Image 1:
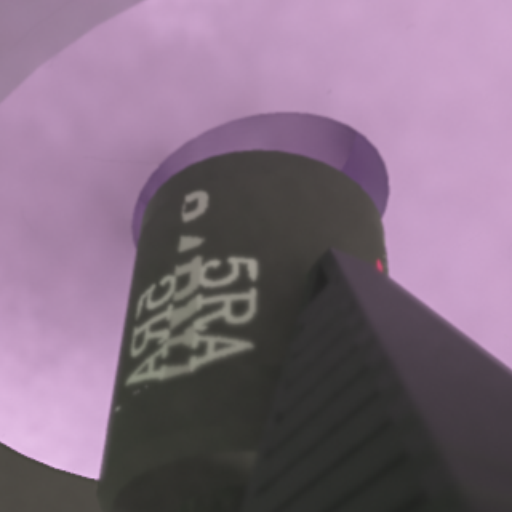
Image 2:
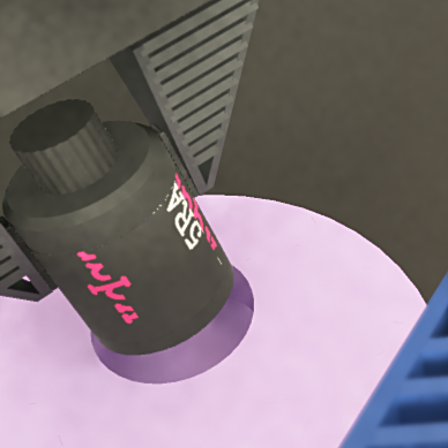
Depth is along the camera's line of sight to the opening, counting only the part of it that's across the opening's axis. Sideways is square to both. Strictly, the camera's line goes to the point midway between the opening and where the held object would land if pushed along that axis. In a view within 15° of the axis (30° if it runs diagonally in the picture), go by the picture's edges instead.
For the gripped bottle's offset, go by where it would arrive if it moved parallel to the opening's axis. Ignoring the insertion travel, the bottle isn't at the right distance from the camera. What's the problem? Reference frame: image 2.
It's too far from the camera.

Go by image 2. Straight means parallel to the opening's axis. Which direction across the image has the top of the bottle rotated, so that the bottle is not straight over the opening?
Left

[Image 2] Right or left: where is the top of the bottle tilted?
left

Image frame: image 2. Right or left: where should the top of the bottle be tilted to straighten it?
right

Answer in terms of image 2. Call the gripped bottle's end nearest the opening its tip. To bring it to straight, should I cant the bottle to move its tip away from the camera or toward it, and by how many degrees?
Tip away from the camera, 11°
